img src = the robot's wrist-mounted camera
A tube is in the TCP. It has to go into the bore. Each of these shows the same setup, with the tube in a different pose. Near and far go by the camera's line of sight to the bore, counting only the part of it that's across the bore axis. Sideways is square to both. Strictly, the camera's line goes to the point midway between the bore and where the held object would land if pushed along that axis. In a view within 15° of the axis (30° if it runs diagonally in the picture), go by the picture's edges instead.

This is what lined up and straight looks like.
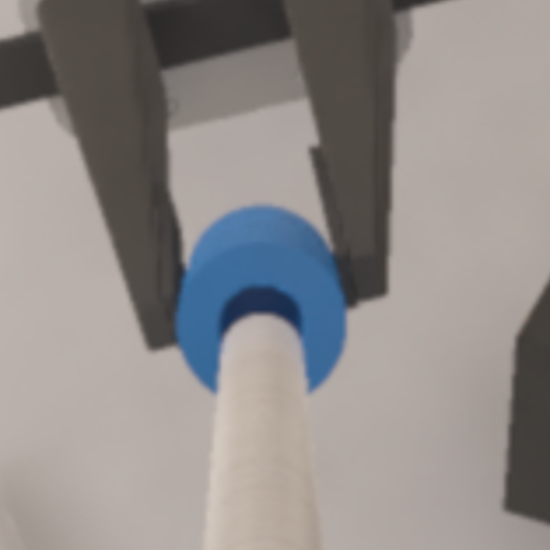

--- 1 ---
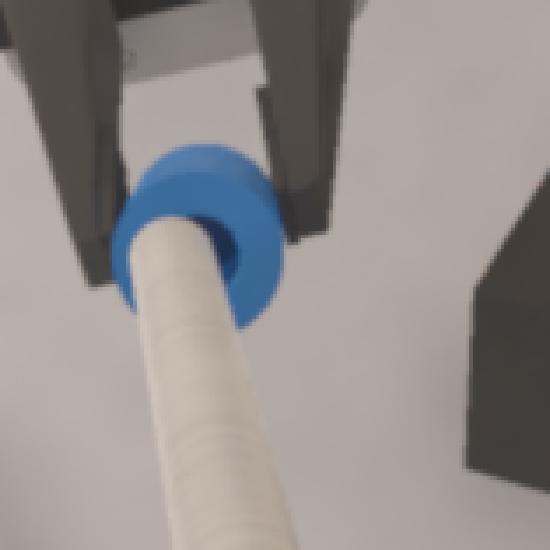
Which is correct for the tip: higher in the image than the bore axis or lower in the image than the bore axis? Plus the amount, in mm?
Higher, 3.8 mm

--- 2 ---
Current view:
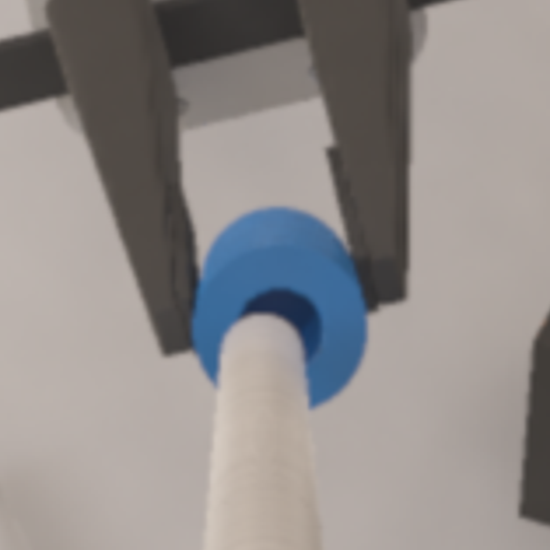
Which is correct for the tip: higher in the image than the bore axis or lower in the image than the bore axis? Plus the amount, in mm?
Lower, 0.7 mm

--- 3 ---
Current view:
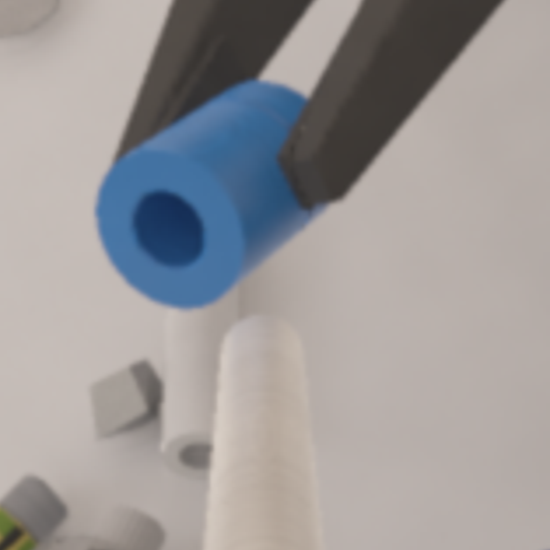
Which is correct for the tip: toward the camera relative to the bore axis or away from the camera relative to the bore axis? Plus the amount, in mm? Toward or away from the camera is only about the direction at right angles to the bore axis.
Toward, 10.8 mm

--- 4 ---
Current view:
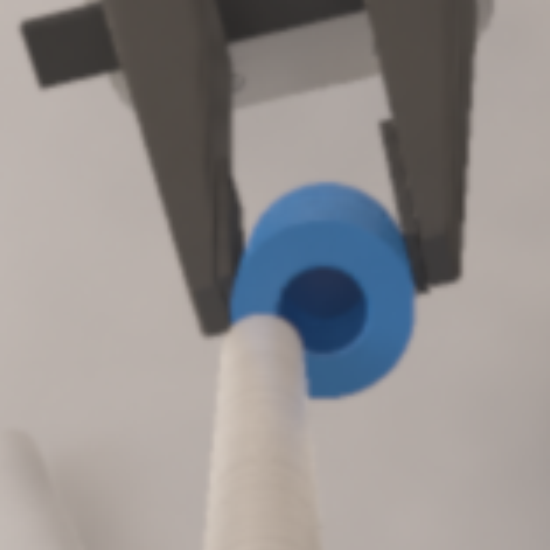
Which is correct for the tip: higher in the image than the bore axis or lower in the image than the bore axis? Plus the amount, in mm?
Lower, 6.6 mm

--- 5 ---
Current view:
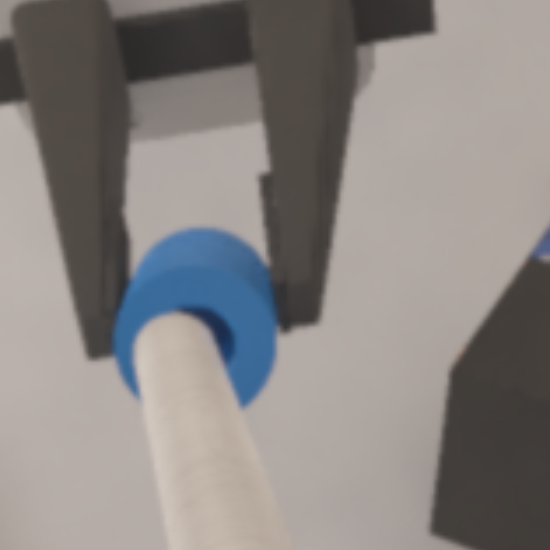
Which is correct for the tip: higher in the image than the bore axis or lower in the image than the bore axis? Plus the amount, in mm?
Higher, 6.2 mm
